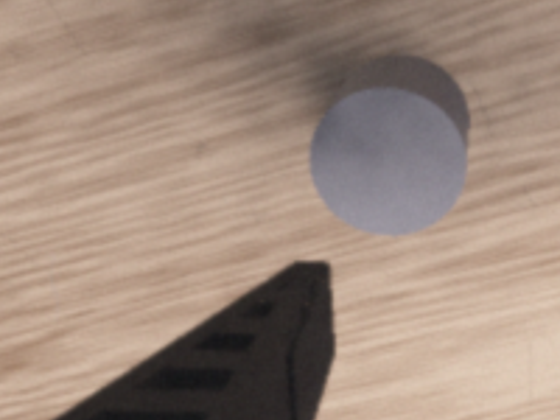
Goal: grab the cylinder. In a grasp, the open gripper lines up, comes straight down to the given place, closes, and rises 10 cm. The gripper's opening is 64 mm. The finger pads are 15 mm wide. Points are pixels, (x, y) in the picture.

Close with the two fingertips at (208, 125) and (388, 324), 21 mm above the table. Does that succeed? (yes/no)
no
